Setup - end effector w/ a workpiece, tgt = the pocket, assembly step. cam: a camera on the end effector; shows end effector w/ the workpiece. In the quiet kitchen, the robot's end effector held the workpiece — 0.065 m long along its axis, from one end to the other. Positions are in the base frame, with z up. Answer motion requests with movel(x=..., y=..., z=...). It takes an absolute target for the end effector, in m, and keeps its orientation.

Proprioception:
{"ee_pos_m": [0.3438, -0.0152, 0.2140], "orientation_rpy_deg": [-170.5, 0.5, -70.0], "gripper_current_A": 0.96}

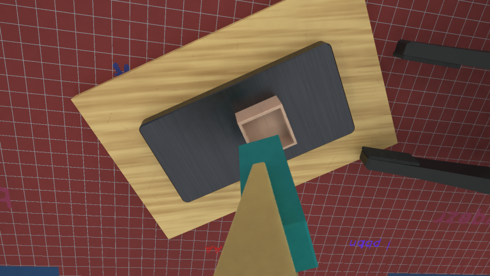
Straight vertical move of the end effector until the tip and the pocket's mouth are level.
movel(x=0.3438, y=-0.0152, z=0.2048)
